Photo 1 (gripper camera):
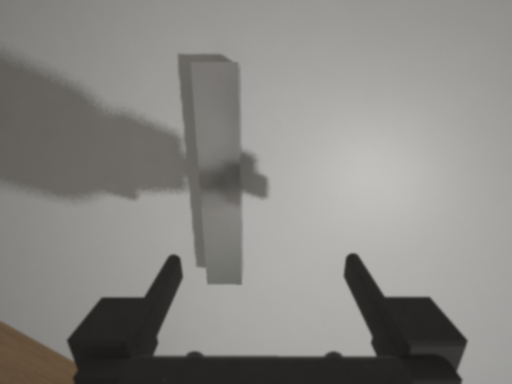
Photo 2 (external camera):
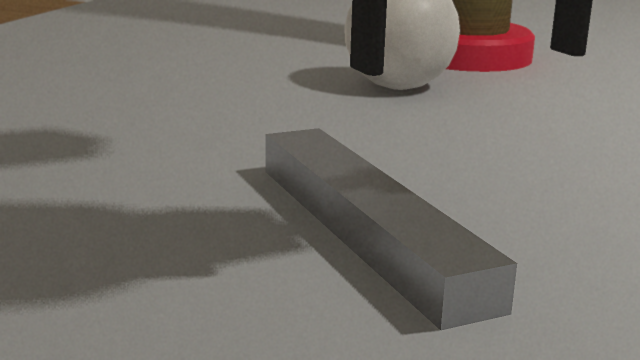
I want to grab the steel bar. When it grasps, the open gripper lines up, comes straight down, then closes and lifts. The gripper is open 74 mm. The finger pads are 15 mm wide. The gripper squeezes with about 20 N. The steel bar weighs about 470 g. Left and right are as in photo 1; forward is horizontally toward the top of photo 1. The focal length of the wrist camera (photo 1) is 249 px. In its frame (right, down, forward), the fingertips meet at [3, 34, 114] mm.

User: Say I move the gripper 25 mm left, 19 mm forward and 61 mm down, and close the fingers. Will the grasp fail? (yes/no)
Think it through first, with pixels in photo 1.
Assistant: Open fingertips: [169, 186] and [280, 185]
Their height above the table: 5 mm
Way in: clear.
The fingers overlap it by 12 mm from their tips.
Width at the pads: 24 mm
Once gripped, the pads press on it head-on.
Weight: about 470 g
Center of mass: [222, 186], 1 mm horizontally from the middle of where it's gripped
The pads can hold that.
Answer: no

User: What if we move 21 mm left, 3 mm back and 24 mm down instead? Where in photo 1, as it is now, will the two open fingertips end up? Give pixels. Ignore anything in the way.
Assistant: [157, 245] and [290, 244]

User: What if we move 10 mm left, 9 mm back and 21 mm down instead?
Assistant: [177, 258] and [312, 257]
